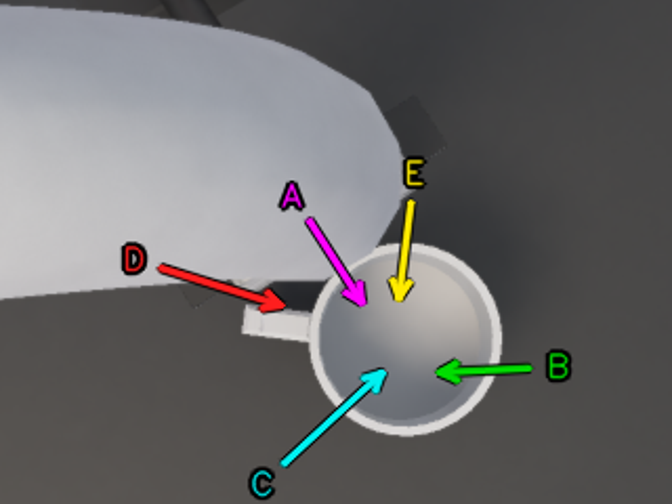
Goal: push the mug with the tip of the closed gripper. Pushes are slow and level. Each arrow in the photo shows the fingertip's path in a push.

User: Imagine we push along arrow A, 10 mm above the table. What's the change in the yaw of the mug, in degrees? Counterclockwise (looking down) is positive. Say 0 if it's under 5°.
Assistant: 0
